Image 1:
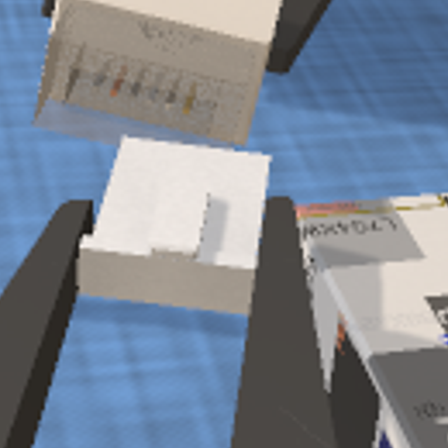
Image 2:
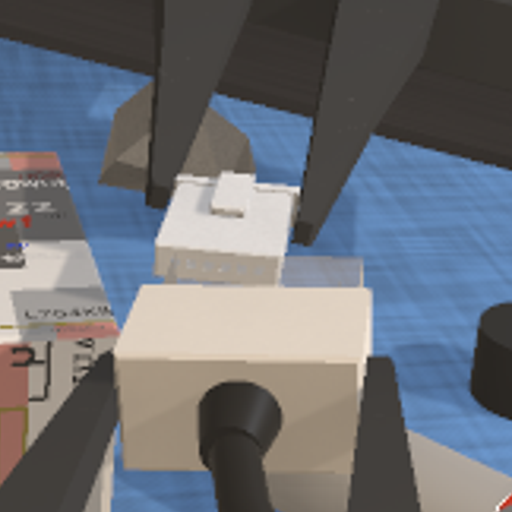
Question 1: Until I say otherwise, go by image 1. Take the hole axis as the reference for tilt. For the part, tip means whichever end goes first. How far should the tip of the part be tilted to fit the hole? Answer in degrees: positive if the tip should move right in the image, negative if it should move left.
+2°
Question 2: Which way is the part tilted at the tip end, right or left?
Left
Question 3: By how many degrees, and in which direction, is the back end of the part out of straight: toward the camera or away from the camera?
2°, away from the camera
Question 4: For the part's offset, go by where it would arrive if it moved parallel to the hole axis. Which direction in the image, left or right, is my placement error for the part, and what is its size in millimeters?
Right, 7.5 mm
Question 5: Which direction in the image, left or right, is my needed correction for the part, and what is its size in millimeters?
Left, 7.5 mm
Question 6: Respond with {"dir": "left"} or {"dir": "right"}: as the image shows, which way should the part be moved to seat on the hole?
{"dir": "left"}
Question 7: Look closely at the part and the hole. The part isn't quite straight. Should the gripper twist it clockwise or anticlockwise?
clockwise
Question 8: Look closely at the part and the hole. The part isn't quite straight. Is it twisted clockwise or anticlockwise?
anticlockwise
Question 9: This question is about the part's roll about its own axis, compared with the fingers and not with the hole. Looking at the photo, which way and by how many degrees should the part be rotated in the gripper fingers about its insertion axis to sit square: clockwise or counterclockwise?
counterclockwise, 9°
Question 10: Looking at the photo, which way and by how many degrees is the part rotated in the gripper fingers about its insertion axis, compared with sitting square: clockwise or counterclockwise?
clockwise, 9°
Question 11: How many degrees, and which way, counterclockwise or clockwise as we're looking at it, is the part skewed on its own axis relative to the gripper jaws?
9 degrees clockwise
